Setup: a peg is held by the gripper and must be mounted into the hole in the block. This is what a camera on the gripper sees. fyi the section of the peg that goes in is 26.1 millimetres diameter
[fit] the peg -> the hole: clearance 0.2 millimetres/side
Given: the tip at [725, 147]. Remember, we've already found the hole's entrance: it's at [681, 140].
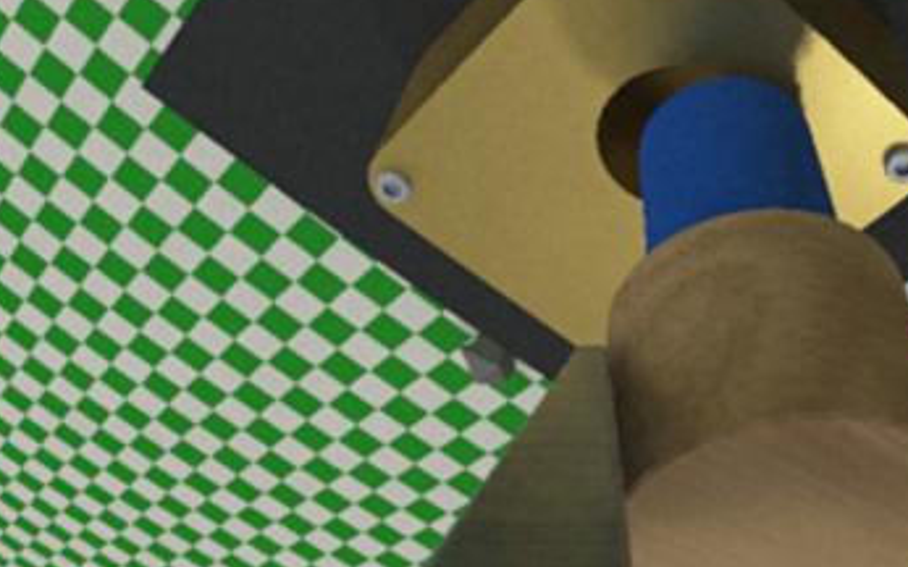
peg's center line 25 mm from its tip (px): [745, 255]
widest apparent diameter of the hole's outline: 171 px
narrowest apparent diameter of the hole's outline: 143 px
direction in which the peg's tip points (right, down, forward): [0.01, -0.59, 0.81]
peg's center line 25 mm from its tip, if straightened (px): [726, 252]
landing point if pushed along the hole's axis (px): [725, 133]

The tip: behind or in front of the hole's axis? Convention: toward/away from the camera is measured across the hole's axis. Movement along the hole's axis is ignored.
in front

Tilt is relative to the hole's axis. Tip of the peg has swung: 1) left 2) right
1

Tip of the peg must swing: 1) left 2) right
2

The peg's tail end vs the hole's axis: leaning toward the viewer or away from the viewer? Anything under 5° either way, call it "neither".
neither

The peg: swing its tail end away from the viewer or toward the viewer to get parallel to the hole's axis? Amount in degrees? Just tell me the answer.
toward, 1°

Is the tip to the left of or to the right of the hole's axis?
right
